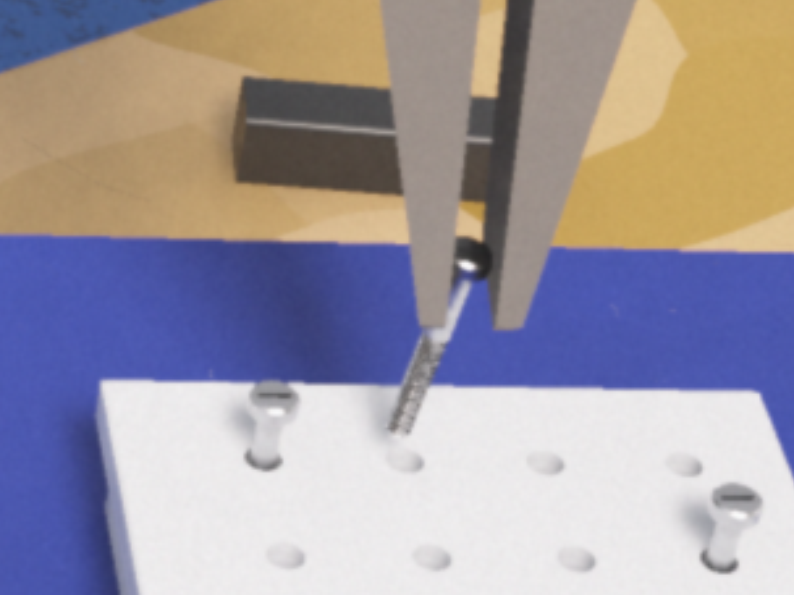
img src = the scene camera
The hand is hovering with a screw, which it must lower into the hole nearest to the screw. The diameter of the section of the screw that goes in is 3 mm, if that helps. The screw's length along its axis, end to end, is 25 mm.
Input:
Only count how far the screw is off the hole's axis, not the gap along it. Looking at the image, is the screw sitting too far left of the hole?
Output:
Yes
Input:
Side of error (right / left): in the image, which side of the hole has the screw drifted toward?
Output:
Left
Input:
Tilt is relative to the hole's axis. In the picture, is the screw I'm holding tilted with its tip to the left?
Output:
Yes
